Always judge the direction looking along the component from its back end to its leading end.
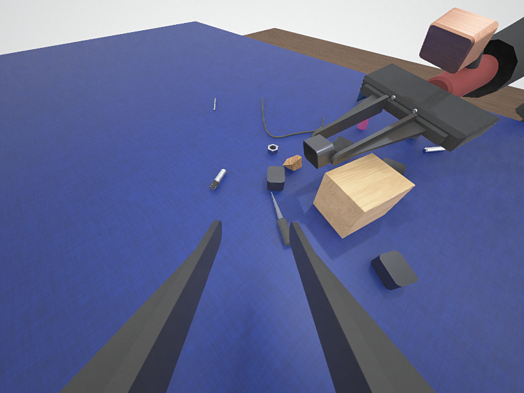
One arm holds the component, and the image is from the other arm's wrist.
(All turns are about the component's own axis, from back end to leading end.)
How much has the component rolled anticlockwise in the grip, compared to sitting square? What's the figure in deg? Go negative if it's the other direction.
-15.6
